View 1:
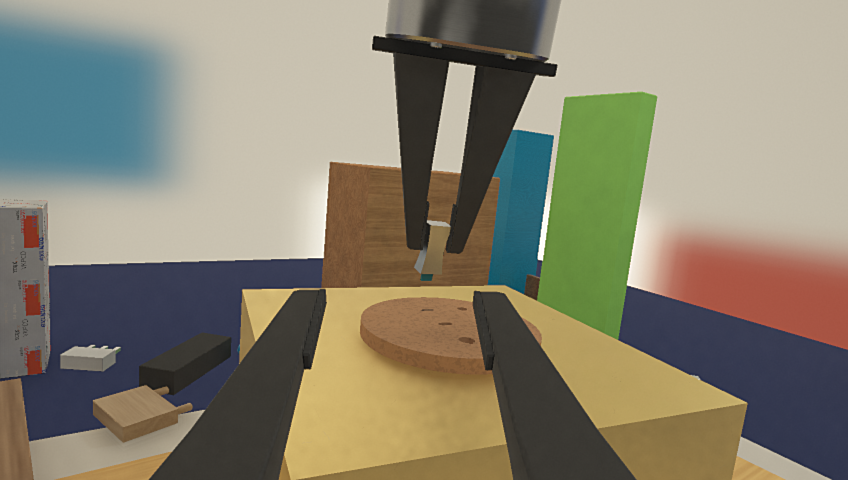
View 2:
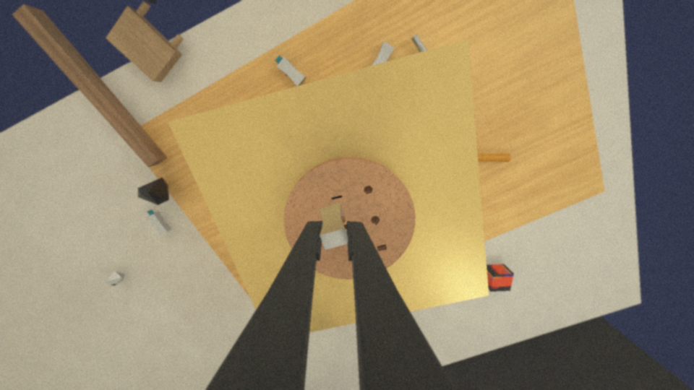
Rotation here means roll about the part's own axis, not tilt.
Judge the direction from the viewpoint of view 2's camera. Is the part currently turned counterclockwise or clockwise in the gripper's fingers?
Counterclockwise
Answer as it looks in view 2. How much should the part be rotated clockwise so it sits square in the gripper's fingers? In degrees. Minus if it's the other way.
16.7
